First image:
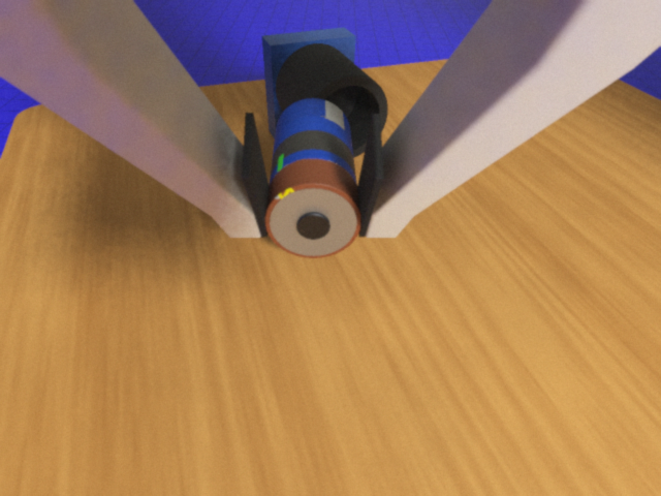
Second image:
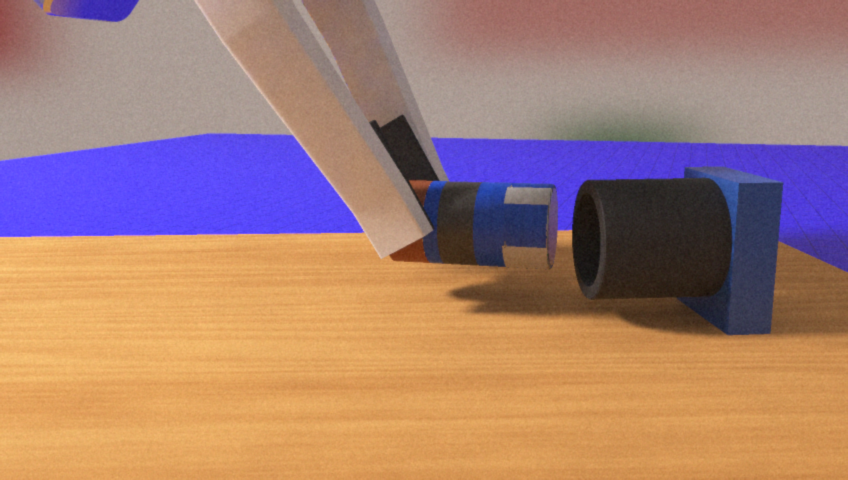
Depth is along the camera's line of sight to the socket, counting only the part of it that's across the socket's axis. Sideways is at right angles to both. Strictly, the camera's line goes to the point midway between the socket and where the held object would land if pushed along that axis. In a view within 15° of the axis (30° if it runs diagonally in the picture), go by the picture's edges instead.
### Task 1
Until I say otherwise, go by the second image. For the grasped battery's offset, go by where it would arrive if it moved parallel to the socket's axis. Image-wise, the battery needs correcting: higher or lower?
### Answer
Lower
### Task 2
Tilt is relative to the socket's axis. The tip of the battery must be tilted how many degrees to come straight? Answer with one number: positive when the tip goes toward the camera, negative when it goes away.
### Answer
-20°
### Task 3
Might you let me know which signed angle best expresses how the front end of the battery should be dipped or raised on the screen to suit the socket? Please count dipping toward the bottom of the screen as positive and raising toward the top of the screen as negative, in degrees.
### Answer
-4°
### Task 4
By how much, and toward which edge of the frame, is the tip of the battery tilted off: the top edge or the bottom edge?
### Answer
4° toward the bottom edge
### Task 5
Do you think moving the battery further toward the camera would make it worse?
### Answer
No
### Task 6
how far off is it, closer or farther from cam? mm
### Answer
farther, 15.2 mm
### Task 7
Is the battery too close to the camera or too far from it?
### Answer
Too far
